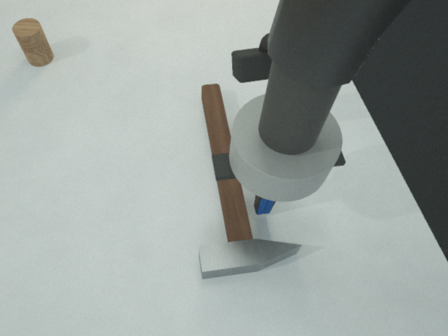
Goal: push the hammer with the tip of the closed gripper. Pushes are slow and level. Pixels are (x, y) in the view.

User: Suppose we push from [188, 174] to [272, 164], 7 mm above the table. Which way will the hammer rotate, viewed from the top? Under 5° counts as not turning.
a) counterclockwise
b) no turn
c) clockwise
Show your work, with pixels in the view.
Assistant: In the view, it goes mostly right.
The center of mass is at [238, 243].
The push's line passes above the center of mass.
Pushing right, above the center of mass, turns it clockwise.
Answer: c
